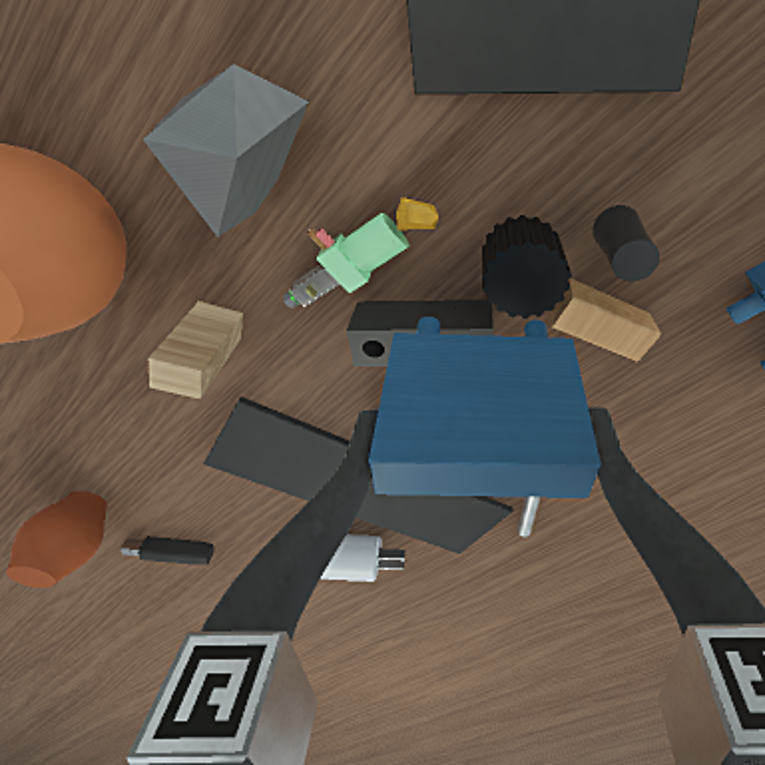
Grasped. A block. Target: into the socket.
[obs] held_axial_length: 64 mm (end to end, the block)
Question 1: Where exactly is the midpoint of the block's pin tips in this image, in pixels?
[482, 325]
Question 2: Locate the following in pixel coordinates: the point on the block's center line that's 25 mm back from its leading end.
[483, 375]
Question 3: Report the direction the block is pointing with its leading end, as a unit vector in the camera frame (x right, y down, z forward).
[-0.01, -0.65, 0.76]
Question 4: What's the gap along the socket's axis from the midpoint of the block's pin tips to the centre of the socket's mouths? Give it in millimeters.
9 mm
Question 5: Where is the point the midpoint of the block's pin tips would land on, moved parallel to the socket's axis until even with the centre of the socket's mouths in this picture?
[482, 311]
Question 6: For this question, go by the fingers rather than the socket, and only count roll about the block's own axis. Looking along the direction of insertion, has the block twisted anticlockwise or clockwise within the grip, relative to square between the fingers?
clockwise
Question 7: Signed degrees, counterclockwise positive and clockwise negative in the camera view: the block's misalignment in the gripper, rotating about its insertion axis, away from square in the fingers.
-3°
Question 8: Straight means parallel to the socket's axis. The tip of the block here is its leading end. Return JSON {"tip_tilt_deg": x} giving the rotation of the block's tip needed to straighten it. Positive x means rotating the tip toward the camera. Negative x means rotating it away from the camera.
{"tip_tilt_deg": -6}
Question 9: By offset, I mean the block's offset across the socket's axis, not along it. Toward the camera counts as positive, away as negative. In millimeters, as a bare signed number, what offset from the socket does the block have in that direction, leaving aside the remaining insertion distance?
21
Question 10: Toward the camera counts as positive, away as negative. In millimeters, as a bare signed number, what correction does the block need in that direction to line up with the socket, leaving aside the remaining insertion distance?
-21
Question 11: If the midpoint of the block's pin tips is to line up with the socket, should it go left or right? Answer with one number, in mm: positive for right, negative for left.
-23
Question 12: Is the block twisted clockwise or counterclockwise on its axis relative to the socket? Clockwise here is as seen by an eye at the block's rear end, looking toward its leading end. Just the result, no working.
clockwise
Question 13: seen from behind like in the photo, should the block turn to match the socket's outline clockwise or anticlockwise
anticlockwise
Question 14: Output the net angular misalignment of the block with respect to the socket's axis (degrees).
6
